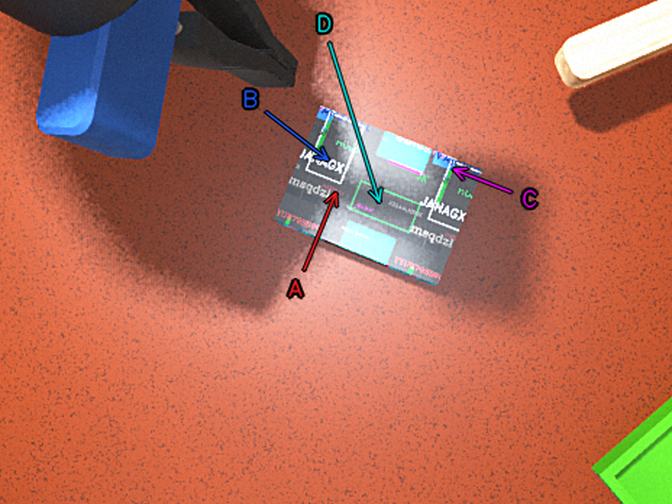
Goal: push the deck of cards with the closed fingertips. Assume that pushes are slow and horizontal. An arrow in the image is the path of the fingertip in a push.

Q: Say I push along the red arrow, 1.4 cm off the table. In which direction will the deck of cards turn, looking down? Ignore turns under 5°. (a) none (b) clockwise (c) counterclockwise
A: b
